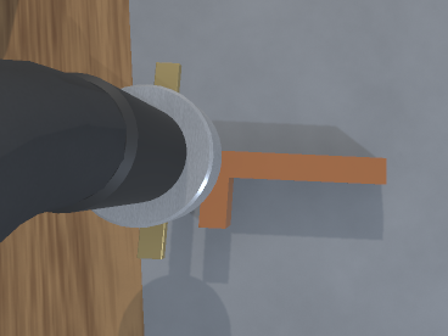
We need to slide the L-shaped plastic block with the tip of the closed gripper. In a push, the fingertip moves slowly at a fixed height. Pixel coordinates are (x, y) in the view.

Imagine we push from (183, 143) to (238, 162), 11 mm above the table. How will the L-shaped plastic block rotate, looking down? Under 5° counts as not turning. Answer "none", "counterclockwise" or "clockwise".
none
